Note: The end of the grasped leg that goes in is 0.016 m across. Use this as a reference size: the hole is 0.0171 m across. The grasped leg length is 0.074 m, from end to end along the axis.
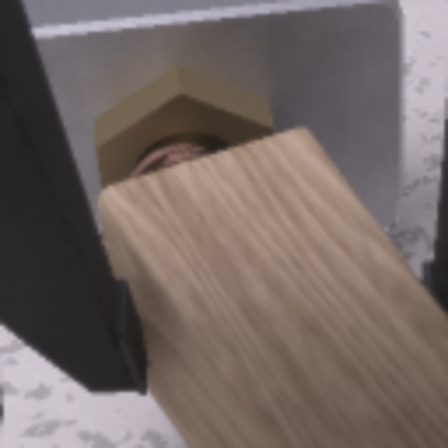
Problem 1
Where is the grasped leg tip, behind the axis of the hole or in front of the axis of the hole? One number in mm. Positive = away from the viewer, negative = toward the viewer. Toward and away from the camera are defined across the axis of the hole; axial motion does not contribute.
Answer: -1

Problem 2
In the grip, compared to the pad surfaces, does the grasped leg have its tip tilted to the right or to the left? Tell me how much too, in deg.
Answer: Left, 25 deg

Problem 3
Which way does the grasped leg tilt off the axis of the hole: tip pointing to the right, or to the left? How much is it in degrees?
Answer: Left, 18 deg

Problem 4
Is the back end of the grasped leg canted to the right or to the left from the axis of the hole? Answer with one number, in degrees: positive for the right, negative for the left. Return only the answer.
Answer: 18
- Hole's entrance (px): [189, 182]
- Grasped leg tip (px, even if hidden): [172, 189]
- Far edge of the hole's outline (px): [194, 230]
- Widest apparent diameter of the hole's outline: 117 px
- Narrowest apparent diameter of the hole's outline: 98 px
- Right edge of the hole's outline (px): [247, 175]
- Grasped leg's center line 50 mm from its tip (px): [330, 404]
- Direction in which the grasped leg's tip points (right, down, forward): [-0.39, -0.54, 0.75]
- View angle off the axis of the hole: 33 deg
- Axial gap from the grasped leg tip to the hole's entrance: 3 mm
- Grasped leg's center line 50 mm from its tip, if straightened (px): [196, 429]
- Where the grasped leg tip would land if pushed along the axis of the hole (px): [171, 180]
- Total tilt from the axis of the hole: 18 deg
